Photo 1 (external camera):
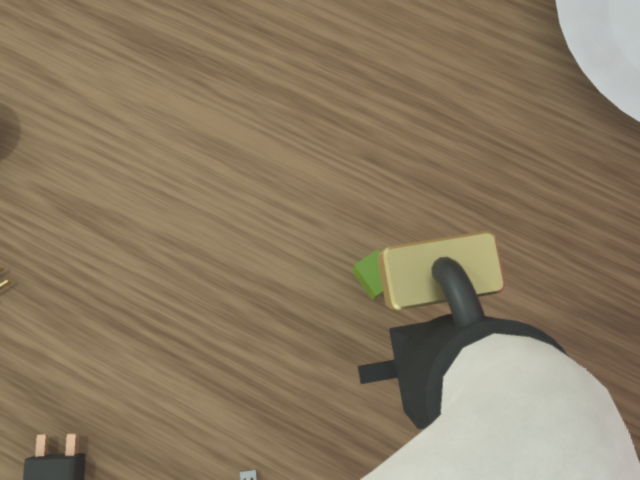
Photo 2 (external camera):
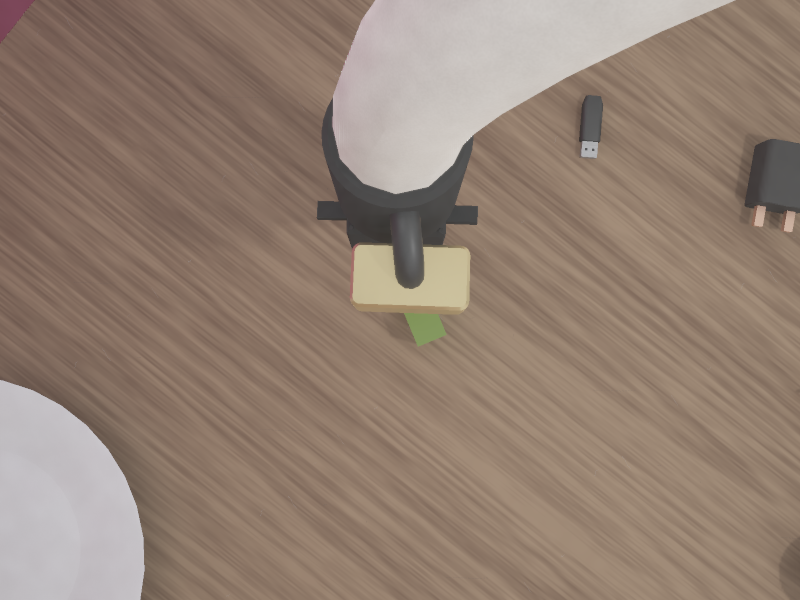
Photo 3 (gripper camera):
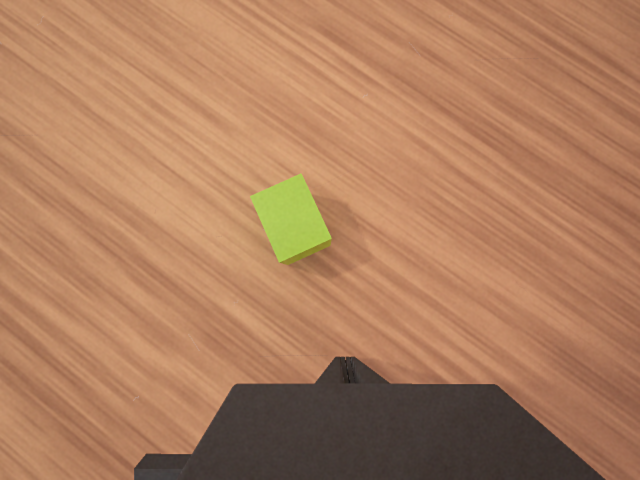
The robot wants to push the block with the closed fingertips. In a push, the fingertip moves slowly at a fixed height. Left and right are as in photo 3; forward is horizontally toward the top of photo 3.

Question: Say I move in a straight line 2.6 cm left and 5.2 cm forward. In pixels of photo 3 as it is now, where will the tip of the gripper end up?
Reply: (284, 249)

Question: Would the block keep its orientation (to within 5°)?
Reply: No

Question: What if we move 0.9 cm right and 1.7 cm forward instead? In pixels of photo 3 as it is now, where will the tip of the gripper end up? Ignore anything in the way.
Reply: (366, 331)
